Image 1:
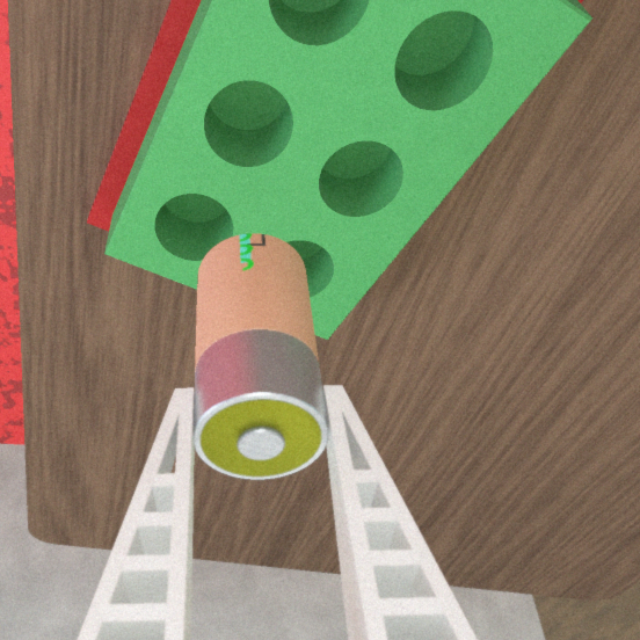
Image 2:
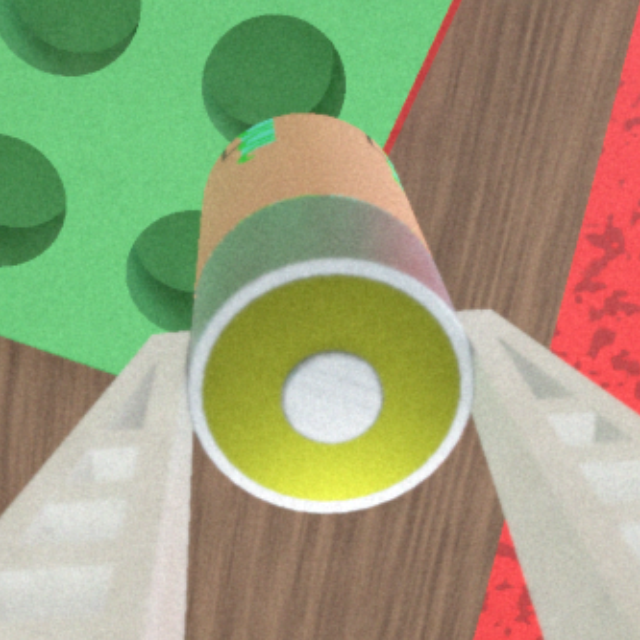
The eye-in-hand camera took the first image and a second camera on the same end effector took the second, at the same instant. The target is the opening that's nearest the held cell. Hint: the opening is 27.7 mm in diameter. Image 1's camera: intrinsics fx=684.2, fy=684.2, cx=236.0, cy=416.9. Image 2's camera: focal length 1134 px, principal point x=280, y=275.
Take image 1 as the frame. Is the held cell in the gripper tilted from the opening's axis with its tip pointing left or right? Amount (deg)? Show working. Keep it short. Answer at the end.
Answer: Tip at x=251, y=279
50 mm back along its center line: x=260, y=440
If it were straight, that would be at x=254, y=444
The difference has a component of 6.2 px right
At about 5.2 px/mm, that's 6.2 / 5.2 = 1.2 mm
Its rear end leans asin(1.2 / 50) = 1° that way, so its tip points left
=> 1° left
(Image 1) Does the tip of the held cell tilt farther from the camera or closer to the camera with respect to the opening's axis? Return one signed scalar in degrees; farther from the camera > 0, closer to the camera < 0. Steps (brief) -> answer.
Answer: Tip at x=251, y=279
50 mm back along its center line: x=260, y=440
If it were straight, that would be at x=254, y=444
The difference has a component of 3.0 px closer to the camera
At about 3.19 px/mm, that's 3.0 / 3.19 = 0.9 mm
Its rear end leans asin(0.9 / 50) = 1° that way, so its tip points farther from the camera
=> +1
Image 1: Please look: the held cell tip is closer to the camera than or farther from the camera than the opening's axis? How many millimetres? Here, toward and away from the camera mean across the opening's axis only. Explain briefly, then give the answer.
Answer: Image 1: tip at x=251, y=279, opening at x=248, y=125
Image 2: tip at x=302, y=209, opening at x=274, y=87
Let g be the gap along the axis, d the offset away from image 1's camera, and s the offset to the right in image 1
s ≈ 0.2 mm
In image 1 it looks 33.8 mm out along the axis: 0.45 g + 0.89 d = 33.8
In image 2 it looks 16.2 mm out along the axis: 0.21 g - 0.97 d - 0.14 s = 16.2
Solving: g = 75.8 mm, d = -0.3 mm
=> 0.3 mm closer
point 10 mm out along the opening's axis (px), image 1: x=248, y=142
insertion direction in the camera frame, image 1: [0.00, -0.77, 0.64]
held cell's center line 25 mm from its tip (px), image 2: x=314, y=284
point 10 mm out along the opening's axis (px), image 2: x=276, y=98
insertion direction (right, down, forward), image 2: [-0.06, -0.37, 0.93]
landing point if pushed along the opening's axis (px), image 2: x=273, y=88
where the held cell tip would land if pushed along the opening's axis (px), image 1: x=249, y=125
